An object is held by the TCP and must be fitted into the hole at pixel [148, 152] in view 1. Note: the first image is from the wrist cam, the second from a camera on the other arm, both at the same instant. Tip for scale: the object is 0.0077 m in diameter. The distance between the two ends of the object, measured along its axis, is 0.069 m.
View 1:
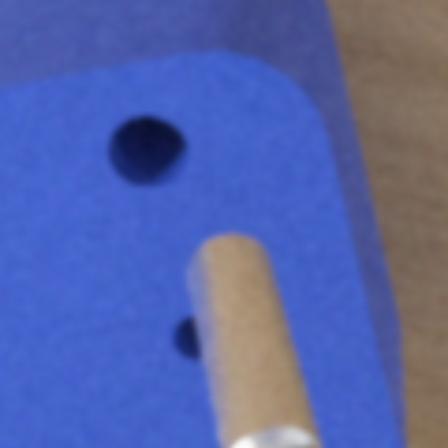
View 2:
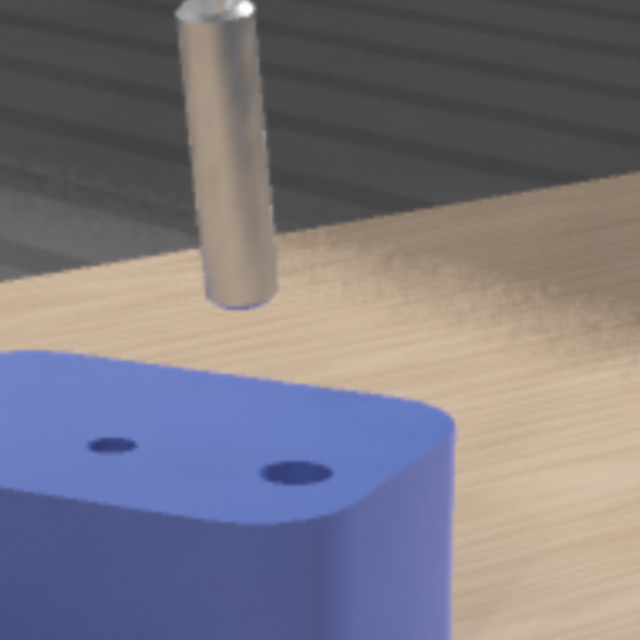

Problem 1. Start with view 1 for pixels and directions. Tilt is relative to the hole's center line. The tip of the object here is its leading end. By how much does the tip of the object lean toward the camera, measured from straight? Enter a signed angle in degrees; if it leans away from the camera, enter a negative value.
-2°

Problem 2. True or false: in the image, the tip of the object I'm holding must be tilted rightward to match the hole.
True

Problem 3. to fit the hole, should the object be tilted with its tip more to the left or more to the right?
right

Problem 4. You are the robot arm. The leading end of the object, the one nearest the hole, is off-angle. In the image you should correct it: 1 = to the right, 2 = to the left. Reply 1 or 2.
1

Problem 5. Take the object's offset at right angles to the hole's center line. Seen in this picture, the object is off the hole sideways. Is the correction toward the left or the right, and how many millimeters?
Toward the left, 9.0 mm

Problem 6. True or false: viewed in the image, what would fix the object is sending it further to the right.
False

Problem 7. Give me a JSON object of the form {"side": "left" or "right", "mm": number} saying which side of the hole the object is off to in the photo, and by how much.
{"side": "right", "mm": 9.0}
